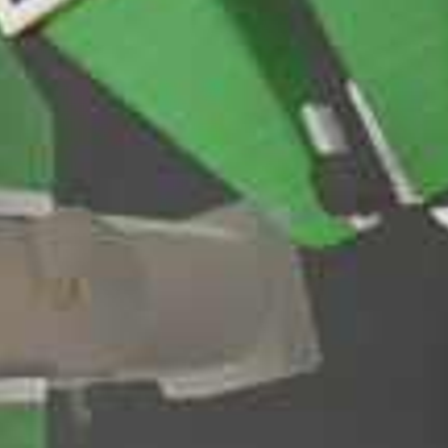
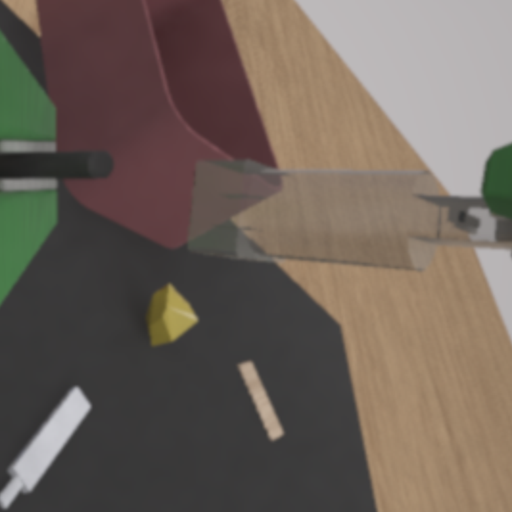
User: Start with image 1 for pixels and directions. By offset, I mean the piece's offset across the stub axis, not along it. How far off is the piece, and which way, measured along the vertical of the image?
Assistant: 11.5 mm toward the bottom
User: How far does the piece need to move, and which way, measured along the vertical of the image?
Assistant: 11.5 mm toward the top
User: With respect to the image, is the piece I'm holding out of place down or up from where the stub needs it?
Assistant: down
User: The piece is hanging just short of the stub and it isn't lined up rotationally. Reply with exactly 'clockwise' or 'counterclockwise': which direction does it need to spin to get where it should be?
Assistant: counterclockwise
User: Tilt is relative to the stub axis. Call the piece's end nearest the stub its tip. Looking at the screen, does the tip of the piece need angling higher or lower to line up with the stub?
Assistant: Higher
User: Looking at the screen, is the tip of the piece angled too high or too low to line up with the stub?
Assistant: Too low
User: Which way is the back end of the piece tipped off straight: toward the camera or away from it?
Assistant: The back end is tipped away from the camera.
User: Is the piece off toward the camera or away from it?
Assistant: away
